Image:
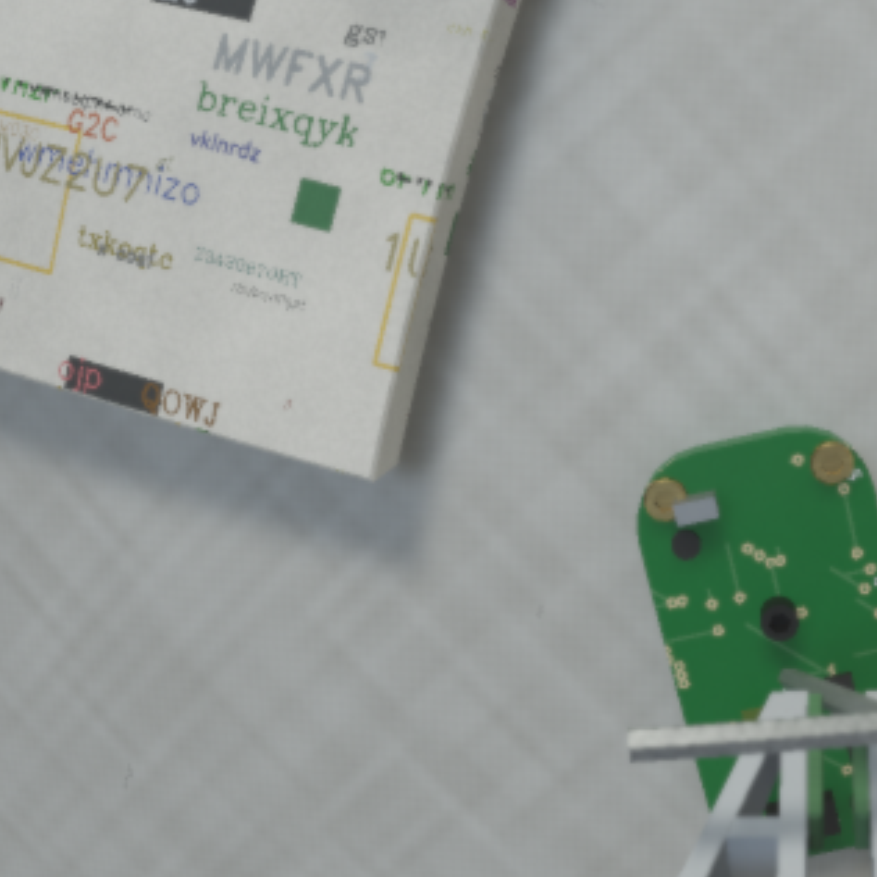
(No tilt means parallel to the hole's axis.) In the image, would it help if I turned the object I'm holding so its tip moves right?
Yes

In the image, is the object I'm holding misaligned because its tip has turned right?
No

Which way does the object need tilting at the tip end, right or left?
Right

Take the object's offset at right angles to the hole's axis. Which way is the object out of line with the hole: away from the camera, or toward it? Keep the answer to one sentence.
It is out of line away from the camera.

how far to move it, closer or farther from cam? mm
closer, 3.1 mm

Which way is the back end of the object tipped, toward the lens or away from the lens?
Toward the lens

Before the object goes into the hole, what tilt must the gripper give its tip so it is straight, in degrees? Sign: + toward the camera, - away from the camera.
+16°
